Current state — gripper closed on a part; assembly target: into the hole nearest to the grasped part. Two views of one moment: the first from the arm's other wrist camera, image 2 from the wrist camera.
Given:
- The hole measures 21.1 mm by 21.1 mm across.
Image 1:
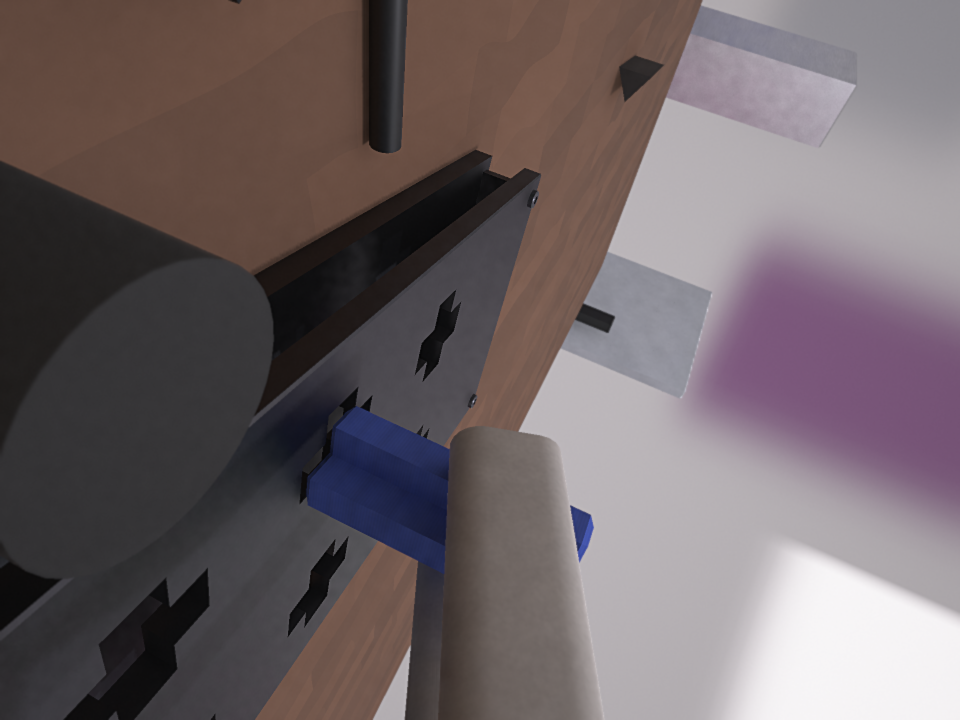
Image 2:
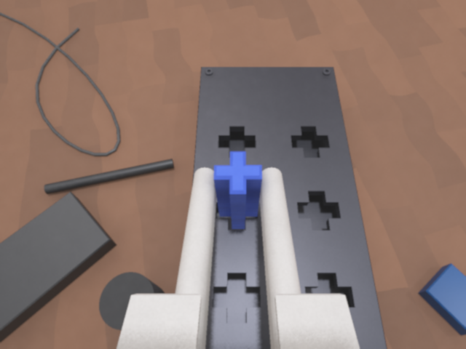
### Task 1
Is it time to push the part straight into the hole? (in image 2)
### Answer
Not yet. Move the part 0.10 cm away from the camera. Then push it straight in.
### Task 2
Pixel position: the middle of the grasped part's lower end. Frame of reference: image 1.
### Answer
(335, 453)
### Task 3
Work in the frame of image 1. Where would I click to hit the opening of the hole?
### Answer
(338, 446)
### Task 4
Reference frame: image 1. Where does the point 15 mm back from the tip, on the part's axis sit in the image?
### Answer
(413, 491)
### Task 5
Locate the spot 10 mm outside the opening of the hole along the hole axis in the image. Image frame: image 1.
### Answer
(389, 471)
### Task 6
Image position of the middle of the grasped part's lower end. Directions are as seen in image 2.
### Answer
(238, 211)
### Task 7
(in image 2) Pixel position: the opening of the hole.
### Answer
(236, 210)
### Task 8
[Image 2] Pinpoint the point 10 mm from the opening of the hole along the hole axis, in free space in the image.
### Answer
(236, 202)
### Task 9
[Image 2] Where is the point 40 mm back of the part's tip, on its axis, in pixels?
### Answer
(237, 174)
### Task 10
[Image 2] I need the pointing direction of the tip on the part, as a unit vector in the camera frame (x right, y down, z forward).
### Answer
[0.01, 0.47, 0.88]
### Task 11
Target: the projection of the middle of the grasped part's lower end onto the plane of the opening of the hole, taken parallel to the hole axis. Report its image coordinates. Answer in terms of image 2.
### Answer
(238, 211)
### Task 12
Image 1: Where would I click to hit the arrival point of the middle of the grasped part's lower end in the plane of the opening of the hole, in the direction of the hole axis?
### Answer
(334, 453)
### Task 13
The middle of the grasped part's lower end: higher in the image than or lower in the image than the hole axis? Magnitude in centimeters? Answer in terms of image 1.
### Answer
Lower, 0.13 cm
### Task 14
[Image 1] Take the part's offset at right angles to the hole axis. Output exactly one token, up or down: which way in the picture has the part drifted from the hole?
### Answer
down
